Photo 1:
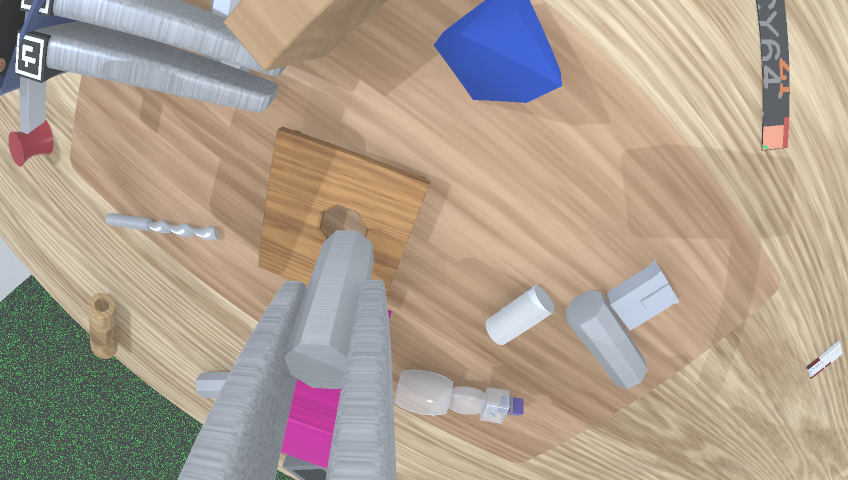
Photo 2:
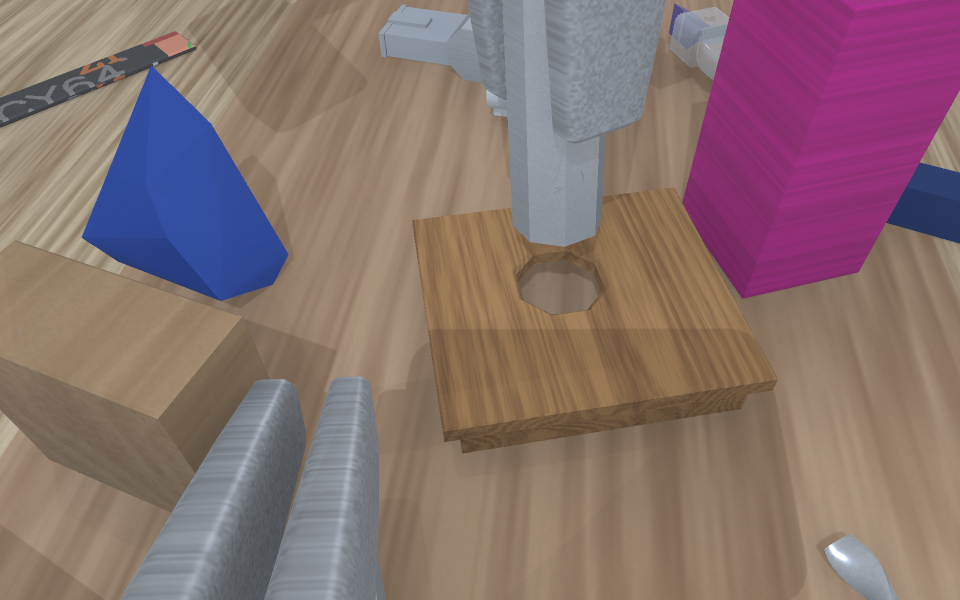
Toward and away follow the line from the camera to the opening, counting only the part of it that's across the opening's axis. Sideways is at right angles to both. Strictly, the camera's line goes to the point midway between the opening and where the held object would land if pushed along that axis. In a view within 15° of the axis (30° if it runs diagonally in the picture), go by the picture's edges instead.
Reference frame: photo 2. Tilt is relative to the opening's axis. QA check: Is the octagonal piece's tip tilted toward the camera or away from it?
The tip is tilted 9° toward the camera.

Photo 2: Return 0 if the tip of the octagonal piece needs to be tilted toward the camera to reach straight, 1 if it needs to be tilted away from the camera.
1

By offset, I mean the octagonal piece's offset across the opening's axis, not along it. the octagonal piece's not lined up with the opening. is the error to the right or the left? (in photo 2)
to the left

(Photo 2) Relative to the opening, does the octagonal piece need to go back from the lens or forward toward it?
Forward toward the lens, 7 mm.

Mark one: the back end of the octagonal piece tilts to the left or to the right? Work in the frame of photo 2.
left

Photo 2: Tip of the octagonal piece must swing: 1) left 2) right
1
